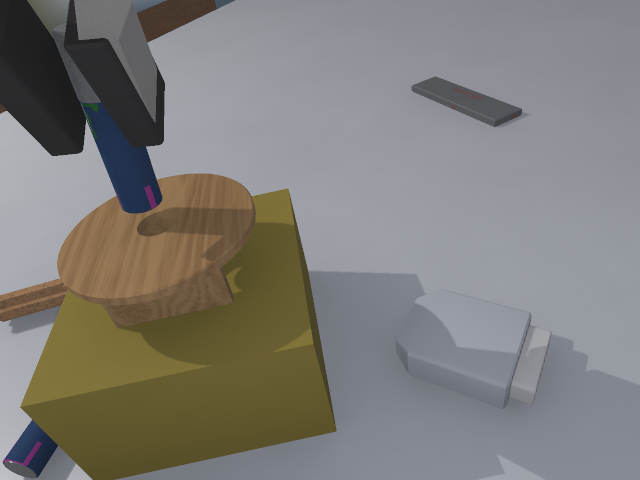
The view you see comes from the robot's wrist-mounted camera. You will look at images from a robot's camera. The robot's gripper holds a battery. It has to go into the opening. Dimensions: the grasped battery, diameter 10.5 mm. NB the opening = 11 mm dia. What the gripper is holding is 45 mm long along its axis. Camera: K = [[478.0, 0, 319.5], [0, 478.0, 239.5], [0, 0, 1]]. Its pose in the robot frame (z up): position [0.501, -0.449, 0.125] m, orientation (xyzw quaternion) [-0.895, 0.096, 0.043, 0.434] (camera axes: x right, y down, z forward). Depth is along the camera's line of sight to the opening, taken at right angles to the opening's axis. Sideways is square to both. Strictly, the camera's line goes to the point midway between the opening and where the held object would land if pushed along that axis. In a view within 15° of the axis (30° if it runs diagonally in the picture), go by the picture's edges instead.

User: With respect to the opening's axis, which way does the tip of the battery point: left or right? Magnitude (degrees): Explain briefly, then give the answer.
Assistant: Tip at (142, 203)
20 mm back along its center line: (117, 132)
If it were straight, that would be at (109, 133)
The difference has a component of 7.3 px right
At about 4.44 px/mm, that's 7.3 / 4.44 = 1.6 mm
Its back end leans asin(1.6 / 20) = 5° that way, so its tip points left
Final answer: Left, 5°

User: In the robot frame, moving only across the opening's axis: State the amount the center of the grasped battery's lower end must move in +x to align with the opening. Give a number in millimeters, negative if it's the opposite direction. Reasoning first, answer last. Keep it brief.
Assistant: Move right ≈ 1.3 mm, along [0.94, 0.35, 0.00]
Move away from the camera ≈ -4.1 mm, along [-0.35, 0.94, 0.00]
x: 1.3 × 0.94 + -4.1 × -0.35 = 2.7 mm
Final answer: 2.7

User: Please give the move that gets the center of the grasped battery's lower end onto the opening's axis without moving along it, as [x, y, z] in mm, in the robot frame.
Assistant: [2.6, -3.4, 0.0]

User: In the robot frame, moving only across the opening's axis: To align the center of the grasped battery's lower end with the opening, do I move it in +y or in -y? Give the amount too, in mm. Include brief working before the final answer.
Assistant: Move right ≈ 1.3 mm, along [0.94, 0.35, 0.00]
Move away from the camera ≈ -4.1 mm, along [-0.35, 0.94, 0.00]
y: 1.3 × 0.35 + -4.1 × 0.94 = -3.4 mm
Final answer: -y, 3.4 mm

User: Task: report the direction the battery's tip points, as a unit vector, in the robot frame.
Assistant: [-0.09, 0.01, -1.00]

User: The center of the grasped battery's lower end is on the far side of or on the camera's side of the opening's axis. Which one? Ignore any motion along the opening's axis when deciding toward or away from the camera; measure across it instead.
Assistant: Far side

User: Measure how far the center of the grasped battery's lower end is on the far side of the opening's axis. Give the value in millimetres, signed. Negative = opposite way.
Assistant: 4.1

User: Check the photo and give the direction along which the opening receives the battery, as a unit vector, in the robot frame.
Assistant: [0.00, 0.00, -1.00]

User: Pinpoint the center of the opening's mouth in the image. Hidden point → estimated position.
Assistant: (157, 223)

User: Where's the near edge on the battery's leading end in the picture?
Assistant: (146, 212)

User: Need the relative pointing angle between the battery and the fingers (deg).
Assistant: 29°

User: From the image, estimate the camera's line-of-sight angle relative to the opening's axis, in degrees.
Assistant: 59°

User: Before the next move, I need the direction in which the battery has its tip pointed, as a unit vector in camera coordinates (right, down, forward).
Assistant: [0.07, 0.78, 0.62]

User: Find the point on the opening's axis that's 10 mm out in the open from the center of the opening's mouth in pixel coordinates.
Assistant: (142, 191)

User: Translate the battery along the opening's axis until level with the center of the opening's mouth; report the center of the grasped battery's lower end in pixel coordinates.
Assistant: (149, 217)
